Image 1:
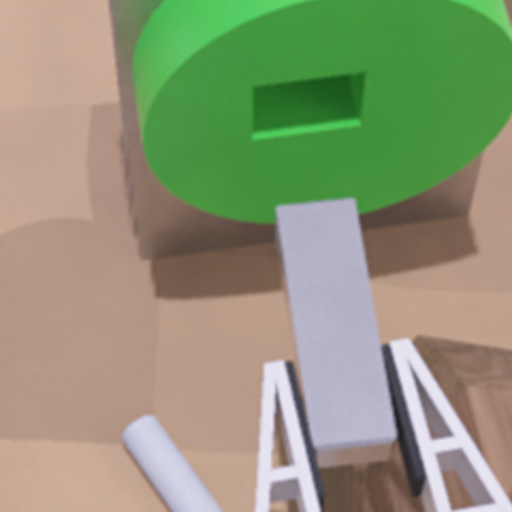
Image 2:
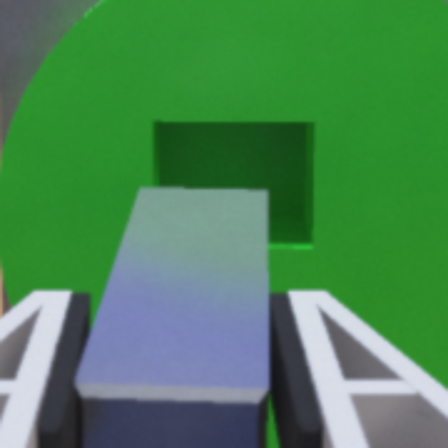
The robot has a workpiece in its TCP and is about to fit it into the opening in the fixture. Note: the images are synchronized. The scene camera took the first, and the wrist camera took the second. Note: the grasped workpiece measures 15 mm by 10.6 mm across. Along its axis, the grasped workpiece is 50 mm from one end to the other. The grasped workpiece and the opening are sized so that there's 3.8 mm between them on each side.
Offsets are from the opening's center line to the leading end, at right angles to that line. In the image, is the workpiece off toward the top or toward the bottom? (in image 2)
Top

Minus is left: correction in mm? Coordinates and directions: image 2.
4 mm

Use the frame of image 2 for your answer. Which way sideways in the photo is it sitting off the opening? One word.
left

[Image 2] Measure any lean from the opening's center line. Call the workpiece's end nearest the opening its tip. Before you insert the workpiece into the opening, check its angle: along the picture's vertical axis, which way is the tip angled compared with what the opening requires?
Up

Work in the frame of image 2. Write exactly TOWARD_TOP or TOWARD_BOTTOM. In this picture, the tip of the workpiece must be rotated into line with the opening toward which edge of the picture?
TOWARD_BOTTOM

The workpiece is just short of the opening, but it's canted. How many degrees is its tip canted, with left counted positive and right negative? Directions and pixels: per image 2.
-2°

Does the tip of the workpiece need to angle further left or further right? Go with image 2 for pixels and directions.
Further left
